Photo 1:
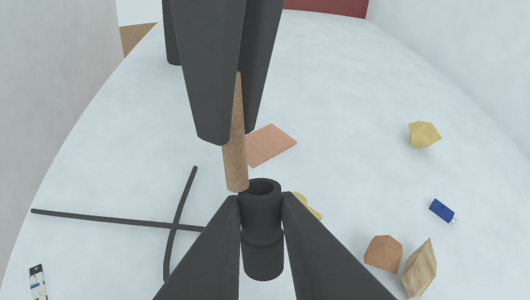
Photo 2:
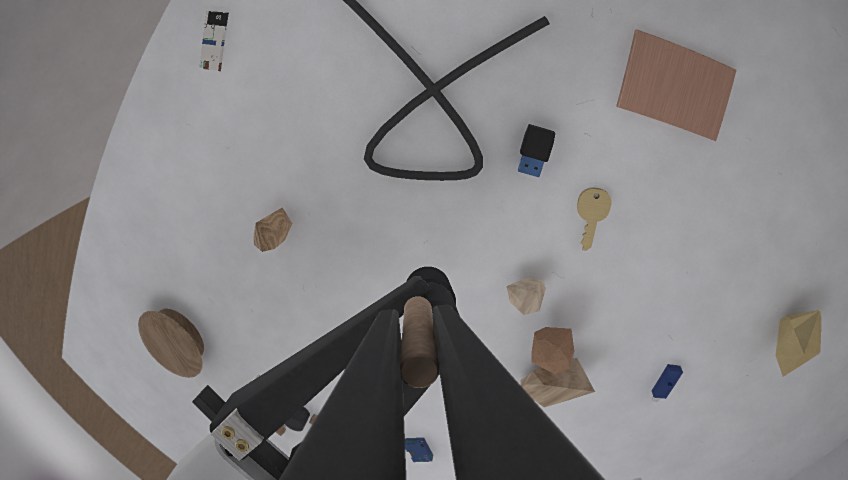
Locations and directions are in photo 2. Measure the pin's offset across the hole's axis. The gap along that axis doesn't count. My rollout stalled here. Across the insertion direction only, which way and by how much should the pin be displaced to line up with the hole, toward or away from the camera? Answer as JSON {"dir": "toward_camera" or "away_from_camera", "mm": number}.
{"dir": "away_from_camera", "mm": 8.5}

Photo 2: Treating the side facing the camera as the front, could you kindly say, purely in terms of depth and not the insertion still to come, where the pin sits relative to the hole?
In front of it

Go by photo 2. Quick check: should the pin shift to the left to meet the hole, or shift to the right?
It should shift to the right.

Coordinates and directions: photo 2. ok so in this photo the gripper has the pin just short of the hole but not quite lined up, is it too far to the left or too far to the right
too far to the left

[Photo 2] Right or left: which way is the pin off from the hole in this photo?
It's off to the left.

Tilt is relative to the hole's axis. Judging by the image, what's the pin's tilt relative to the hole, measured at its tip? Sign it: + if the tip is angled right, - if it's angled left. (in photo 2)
2°
